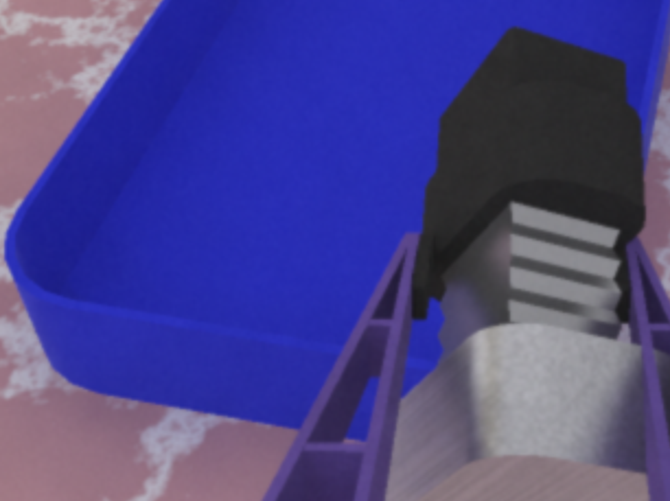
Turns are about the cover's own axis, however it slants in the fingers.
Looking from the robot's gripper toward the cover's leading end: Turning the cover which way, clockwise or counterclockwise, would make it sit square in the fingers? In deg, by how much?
counterclockwise, 26°
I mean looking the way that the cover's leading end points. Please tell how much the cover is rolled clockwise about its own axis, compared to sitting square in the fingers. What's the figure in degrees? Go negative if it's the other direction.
26
